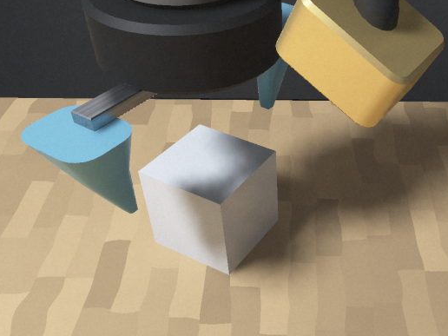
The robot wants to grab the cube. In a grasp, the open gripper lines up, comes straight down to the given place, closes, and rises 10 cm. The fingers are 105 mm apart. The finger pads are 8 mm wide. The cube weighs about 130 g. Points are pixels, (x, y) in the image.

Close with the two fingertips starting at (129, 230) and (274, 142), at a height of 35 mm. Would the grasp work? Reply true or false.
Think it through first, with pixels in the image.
Way in: clear.
The fingers overlap it by 17 mm from their tips.
Width at the pads: 53 mm
Once gripped, the pads press on it about 10° from head-on.
Weight: about 130 g
Center of mass: (214, 197), 4 mm horizontally from the middle of where it's gripped
The pads can hold that.
Answer: true
